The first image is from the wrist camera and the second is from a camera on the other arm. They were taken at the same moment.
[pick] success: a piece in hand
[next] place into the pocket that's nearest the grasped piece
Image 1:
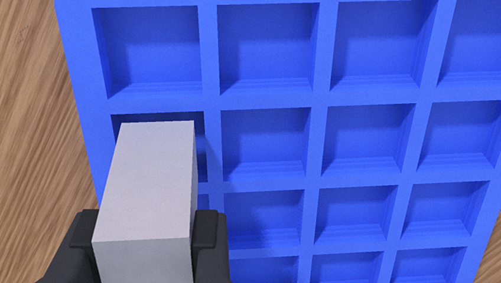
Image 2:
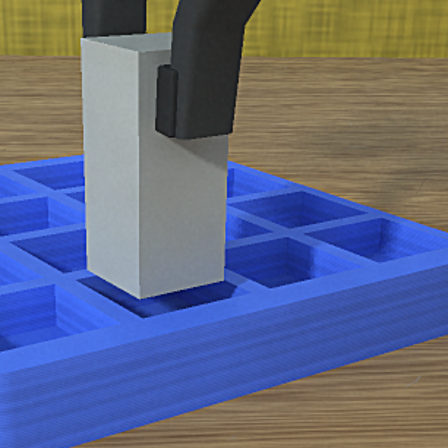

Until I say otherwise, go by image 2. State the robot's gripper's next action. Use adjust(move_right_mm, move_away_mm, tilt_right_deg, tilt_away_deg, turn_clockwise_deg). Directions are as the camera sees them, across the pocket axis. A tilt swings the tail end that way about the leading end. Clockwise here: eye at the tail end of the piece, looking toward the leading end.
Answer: adjust(1.9, 0.9, 0, 0, 0)
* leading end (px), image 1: [161, 150]
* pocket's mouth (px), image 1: [161, 150]
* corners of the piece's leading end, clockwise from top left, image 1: [121, 122], [193, 120], [197, 176], [131, 178]
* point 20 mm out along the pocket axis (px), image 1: [157, 185]
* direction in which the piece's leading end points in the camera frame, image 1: [-0.07, -0.57, 0.82]
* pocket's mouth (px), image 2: [162, 286]
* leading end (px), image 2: [154, 275]
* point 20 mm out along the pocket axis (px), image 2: [162, 208]
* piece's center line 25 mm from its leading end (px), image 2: [155, 176]
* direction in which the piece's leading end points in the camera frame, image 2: [-0.02, 0.90, 0.44]
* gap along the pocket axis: 3.2 mm
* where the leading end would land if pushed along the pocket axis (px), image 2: [154, 287]
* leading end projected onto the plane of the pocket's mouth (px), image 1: [161, 145]

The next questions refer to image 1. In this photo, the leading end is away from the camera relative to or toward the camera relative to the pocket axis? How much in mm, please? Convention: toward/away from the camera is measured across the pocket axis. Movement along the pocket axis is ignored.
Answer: 2.1 mm toward

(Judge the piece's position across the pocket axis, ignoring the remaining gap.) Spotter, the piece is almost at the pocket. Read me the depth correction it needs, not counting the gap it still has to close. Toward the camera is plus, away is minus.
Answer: -2.1 mm
